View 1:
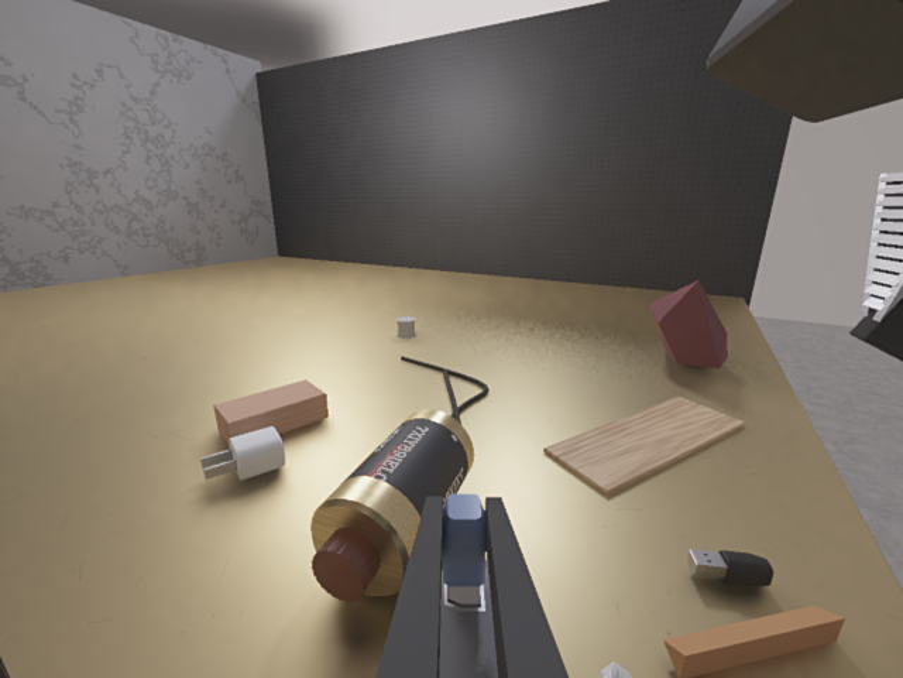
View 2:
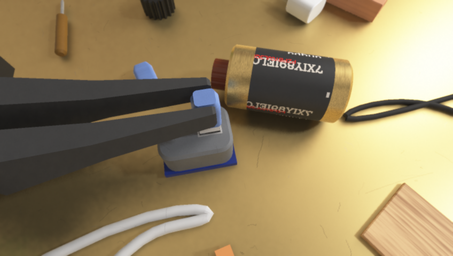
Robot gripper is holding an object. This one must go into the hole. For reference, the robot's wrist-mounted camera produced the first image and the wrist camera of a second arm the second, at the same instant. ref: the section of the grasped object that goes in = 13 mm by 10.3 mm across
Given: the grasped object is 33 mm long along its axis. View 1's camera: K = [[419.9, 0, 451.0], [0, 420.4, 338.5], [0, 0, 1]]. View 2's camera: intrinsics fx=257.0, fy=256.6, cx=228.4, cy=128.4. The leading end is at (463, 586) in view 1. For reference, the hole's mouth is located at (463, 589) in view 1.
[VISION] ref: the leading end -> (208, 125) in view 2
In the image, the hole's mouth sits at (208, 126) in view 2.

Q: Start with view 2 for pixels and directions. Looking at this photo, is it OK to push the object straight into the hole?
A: Yes. It's lined up and straight, so push it straight in.
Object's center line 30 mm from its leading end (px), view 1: (464, 513)
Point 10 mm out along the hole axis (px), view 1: (464, 566)
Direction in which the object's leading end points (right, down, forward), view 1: [0.00, 0.95, 0.31]
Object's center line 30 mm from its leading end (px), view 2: (204, 100)
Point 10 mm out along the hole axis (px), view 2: (207, 118)
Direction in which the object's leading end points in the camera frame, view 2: [0.00, 0.44, 0.90]
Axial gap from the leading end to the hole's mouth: 0.001 m
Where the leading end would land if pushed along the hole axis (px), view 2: (208, 125)
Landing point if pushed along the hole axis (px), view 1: (463, 589)
